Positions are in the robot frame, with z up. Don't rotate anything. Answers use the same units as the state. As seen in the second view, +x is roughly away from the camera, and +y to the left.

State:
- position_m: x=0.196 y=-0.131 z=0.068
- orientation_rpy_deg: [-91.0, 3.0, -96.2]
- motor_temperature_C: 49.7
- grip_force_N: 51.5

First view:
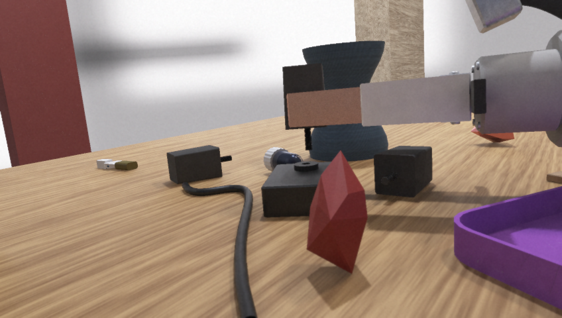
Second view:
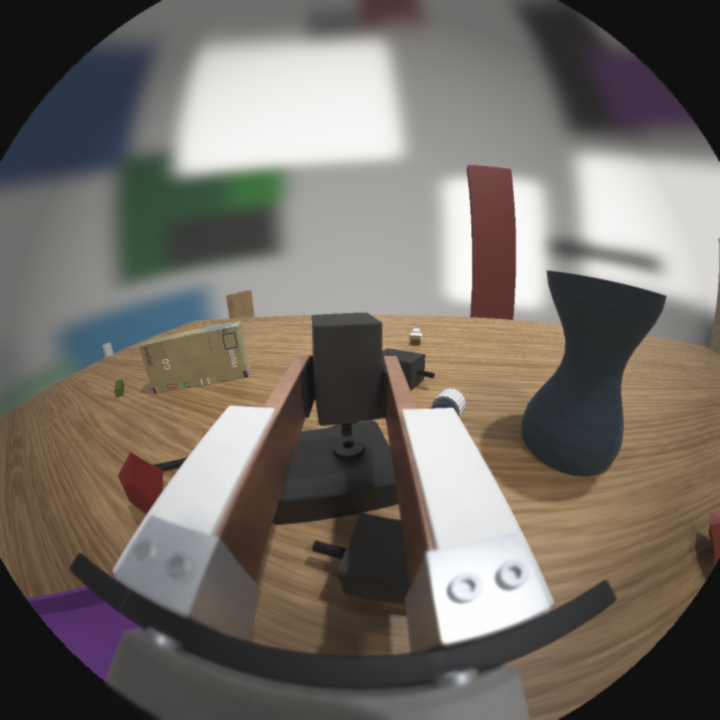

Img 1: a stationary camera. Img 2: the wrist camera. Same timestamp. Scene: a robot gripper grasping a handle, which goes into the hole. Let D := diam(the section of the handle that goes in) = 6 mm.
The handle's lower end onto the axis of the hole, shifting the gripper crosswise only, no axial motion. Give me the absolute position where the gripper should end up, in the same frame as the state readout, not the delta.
x=0.199 y=-0.131 z=0.068
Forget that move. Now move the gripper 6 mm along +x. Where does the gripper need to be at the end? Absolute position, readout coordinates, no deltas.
x=0.202 y=-0.131 z=0.068
